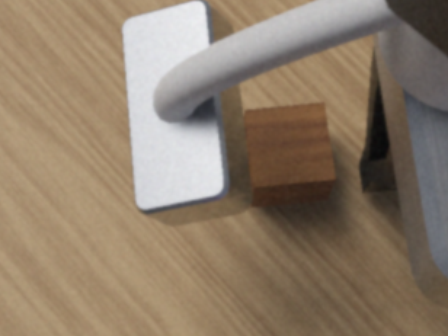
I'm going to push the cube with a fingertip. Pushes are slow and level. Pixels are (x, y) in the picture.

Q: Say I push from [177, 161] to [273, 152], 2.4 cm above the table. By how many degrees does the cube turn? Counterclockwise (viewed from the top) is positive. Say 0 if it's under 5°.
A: 0
